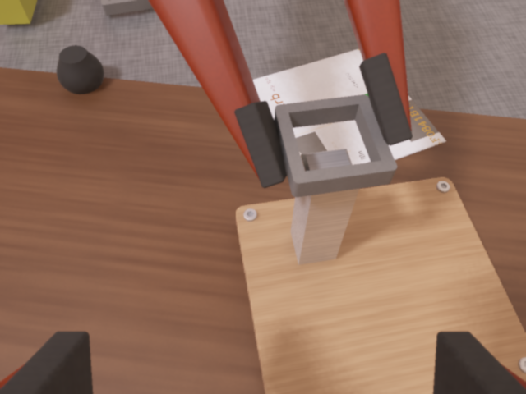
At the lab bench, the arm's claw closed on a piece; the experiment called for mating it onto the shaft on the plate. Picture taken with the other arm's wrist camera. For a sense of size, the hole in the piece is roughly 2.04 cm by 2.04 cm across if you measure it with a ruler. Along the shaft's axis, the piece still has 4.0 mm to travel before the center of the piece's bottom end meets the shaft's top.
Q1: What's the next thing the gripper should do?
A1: Shift the piece 2.6 mm towards the camera. Then guide it straight on.
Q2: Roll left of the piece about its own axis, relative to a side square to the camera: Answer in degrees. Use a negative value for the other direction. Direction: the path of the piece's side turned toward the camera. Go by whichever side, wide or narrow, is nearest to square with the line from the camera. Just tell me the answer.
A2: -24.0
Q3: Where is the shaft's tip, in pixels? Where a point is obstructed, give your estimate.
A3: [330, 168]
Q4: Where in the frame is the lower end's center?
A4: [330, 151]
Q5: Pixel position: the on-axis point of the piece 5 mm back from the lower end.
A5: [332, 140]
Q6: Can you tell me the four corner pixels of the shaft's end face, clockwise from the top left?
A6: [305, 154], [344, 149], [356, 182], [315, 187]
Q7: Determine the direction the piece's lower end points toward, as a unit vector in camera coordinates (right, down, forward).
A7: [-0.01, 0.54, 0.84]
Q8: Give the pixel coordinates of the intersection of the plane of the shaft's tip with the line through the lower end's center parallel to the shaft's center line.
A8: [328, 160]
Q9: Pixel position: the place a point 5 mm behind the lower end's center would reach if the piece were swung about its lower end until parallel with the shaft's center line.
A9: [332, 140]
